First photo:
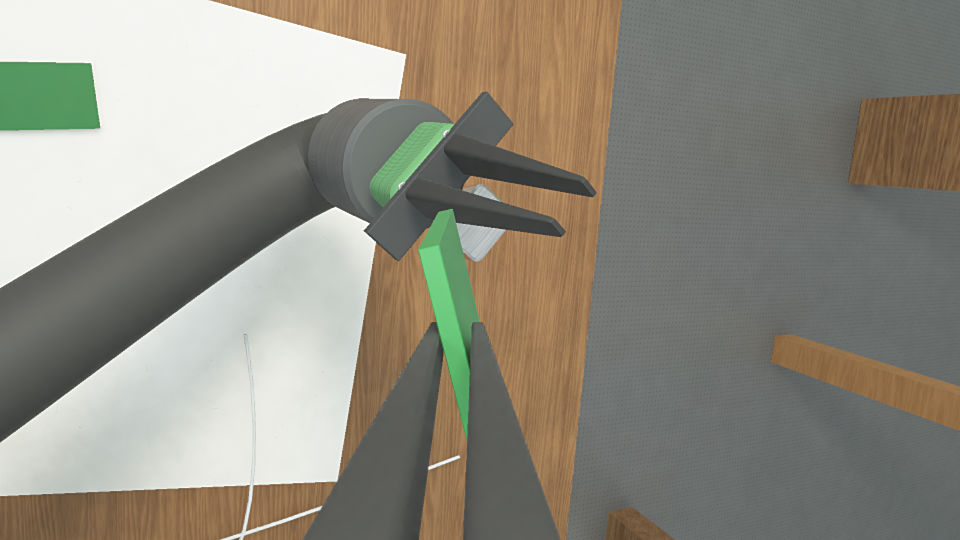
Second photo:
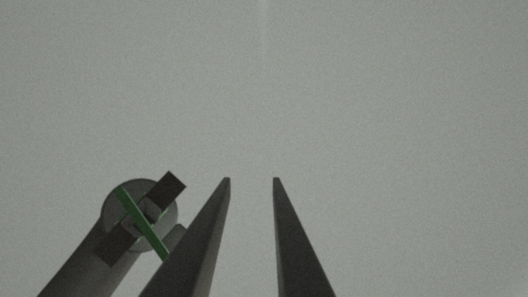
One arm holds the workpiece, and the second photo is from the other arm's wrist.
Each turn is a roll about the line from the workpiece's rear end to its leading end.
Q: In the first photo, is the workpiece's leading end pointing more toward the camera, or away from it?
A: Away
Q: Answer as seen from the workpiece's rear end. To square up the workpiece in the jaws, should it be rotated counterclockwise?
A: No
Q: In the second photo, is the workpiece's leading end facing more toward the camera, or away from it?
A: Toward
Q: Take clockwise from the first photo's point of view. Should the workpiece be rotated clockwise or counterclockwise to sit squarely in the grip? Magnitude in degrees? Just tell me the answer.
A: Clockwise, 13°
